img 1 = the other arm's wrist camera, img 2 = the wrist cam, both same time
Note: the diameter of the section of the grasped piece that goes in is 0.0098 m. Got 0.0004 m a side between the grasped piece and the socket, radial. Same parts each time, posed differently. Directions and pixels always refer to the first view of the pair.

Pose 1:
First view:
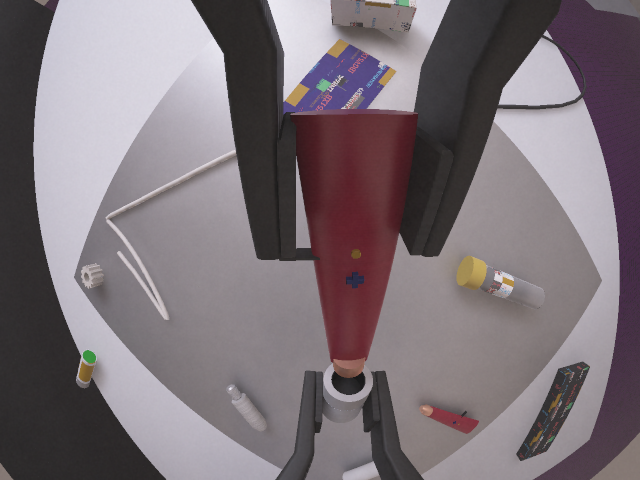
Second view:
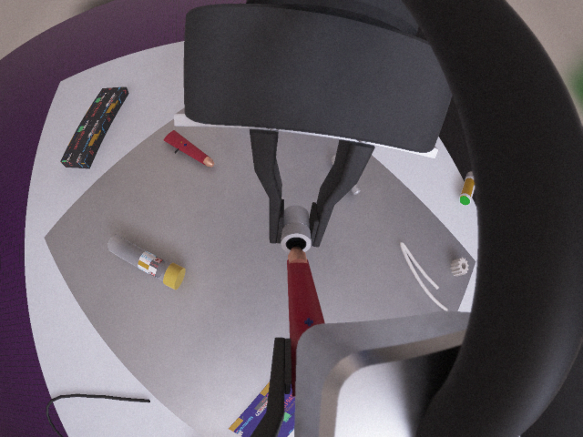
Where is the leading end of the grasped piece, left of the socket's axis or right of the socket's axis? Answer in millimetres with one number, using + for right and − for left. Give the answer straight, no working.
-1.0
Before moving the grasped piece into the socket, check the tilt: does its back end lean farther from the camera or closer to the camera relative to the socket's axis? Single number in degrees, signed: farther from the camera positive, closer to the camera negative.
-2.6
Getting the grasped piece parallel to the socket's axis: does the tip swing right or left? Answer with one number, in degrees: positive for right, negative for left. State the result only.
-4.9
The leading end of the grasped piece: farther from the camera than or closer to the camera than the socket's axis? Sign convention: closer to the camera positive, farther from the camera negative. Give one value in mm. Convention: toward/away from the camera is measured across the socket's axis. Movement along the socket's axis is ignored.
-2.5

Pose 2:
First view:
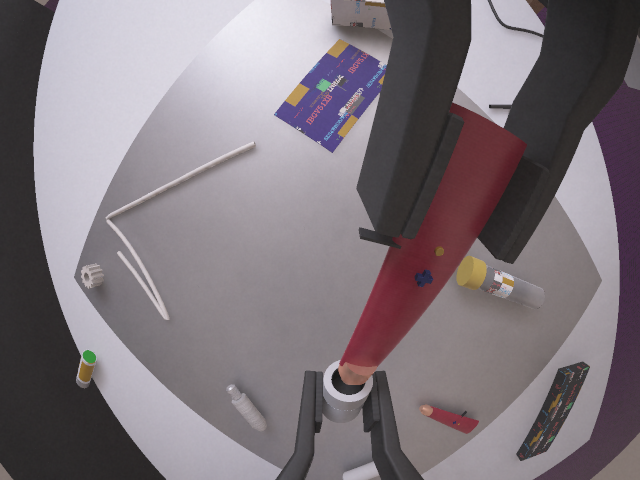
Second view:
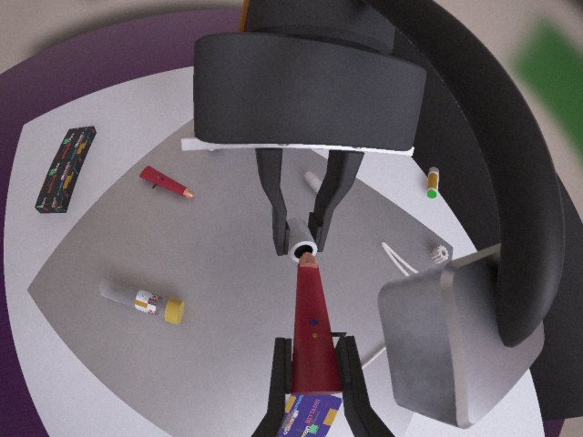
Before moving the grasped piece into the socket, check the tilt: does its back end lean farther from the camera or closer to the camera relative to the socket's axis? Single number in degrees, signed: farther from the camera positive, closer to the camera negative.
+5.2
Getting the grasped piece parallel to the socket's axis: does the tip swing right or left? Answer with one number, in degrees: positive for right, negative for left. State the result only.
+10.8
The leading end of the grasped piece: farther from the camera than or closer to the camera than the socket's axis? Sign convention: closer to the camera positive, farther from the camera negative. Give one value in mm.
+1.9
